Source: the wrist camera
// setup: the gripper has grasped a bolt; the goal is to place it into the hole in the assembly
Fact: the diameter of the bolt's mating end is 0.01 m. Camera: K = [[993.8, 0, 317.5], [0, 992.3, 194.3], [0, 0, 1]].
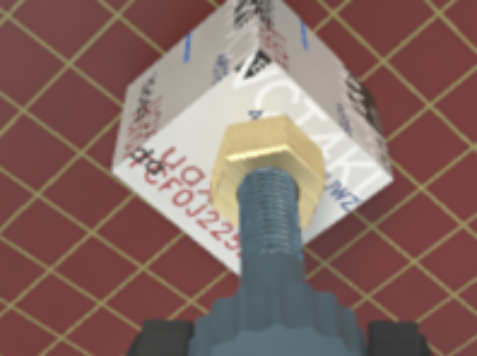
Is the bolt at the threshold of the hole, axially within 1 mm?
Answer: Yes

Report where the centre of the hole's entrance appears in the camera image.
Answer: [268, 195]

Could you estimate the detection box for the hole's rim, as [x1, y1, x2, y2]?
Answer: [236, 168, 300, 220]

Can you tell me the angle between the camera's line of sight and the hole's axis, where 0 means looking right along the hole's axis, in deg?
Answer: 35

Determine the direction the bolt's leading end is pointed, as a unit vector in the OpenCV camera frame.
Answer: [-0.08, -0.57, 0.82]

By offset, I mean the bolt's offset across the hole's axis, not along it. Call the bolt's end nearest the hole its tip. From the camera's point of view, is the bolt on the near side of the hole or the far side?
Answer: The near side.

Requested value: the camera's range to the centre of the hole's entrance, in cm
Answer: 16.7 cm

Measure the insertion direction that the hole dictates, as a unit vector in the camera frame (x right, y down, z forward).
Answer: [-0.06, -0.57, 0.82]

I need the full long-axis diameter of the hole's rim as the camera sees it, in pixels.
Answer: 64

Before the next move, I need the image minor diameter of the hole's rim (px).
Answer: 52

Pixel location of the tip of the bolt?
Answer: [267, 189]

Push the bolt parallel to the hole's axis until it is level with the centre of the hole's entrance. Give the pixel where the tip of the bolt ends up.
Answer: [267, 189]

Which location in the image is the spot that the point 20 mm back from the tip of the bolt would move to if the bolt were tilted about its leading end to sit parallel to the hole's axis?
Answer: [270, 264]
